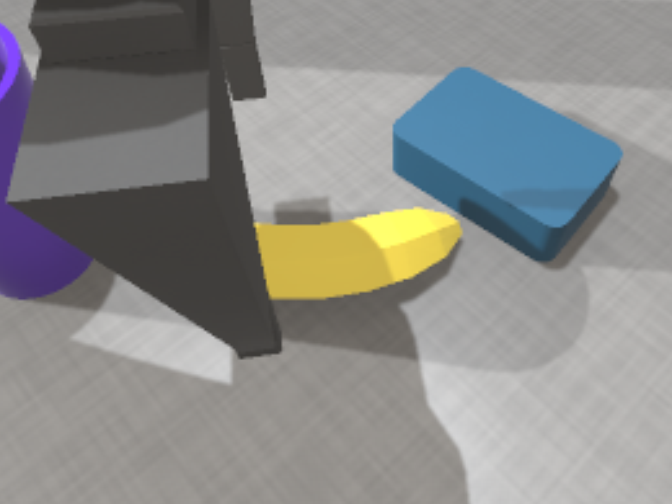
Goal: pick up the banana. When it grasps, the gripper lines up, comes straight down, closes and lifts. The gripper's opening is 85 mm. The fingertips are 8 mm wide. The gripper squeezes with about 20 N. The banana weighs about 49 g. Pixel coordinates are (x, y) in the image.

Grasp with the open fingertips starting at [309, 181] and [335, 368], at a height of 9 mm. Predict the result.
It's held firmly, and lifts cleanly.
